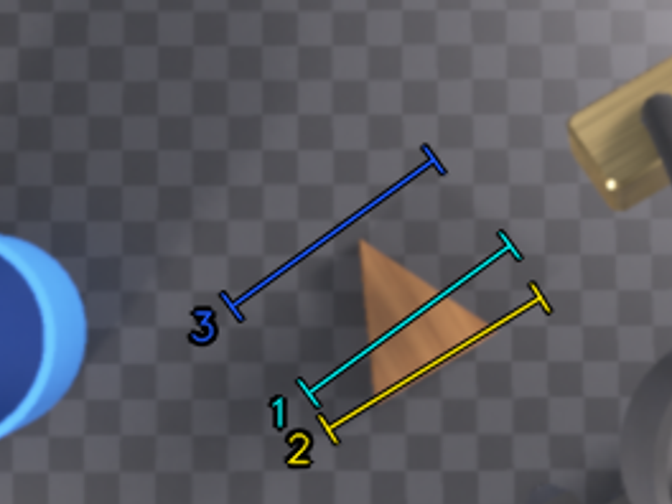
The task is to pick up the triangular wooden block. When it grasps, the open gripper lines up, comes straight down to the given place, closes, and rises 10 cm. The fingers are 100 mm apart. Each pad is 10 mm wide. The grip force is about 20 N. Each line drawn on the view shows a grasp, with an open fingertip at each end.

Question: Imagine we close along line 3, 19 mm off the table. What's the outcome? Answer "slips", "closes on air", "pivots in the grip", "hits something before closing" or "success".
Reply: closes on air
